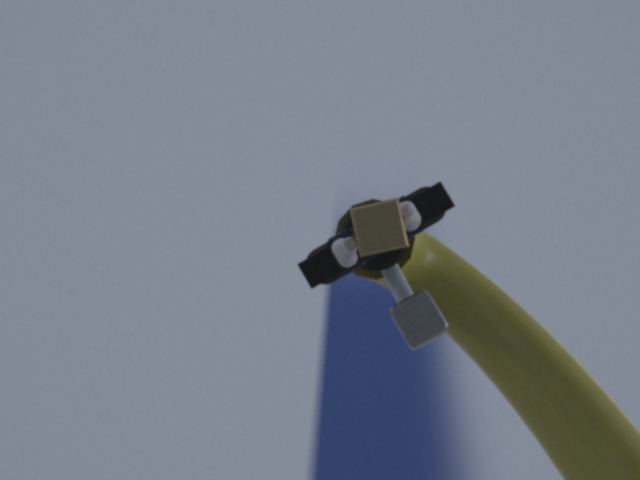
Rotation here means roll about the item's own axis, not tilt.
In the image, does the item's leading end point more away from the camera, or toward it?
toward
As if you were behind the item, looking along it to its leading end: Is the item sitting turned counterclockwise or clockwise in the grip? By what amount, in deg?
18 degrees counterclockwise
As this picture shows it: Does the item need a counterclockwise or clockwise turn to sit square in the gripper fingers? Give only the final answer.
counterclockwise
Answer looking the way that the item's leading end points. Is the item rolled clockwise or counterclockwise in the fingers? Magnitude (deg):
18 degrees counterclockwise
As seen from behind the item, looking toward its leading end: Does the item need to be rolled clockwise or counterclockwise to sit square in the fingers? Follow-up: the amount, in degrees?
18 degrees clockwise
